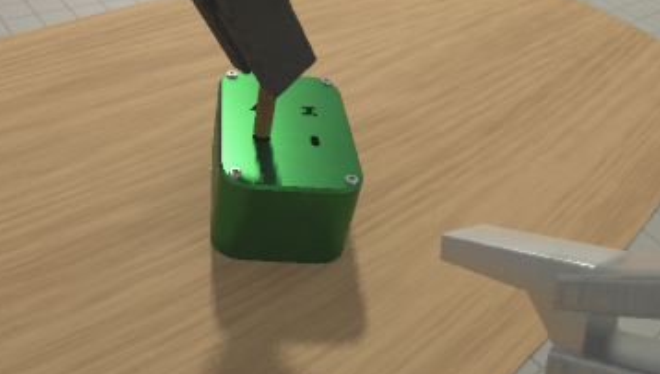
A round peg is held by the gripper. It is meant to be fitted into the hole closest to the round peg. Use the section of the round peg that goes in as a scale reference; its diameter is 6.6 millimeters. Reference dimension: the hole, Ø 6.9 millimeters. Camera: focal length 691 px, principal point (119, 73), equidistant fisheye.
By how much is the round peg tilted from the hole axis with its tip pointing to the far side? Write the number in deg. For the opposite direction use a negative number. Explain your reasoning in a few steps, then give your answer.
If it were straight, the round peg would be seen about 56° from end-on
It's seen about 56° from end-on
Its back end leans 56 - 56 = 0°
=> 0
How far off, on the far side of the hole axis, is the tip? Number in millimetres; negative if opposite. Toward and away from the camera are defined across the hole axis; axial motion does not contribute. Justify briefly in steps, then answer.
Tip at (262, 131), hole at (261, 137)
Gap along the axis ≈ 2.5 mm
Pushed straight in, it lands at (261, 137)
Its miss has a component of 0.0 px to the far side
Scale that way ≈ 1.57 px/mm
Offset = 0.0 / 1.57 = 0.0 mm
=> 0.0
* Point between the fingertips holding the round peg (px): (273, 62)
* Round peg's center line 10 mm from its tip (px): (265, 108)
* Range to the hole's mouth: 25.0 cm
